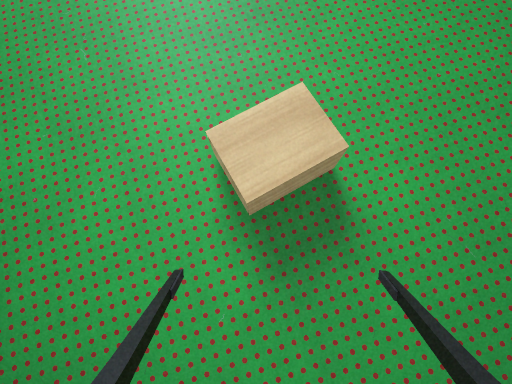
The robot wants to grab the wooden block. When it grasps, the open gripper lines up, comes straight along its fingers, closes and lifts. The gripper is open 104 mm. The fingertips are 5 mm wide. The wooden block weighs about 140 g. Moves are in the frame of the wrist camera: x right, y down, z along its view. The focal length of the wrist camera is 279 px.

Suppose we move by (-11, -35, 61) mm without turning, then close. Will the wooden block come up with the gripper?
No.
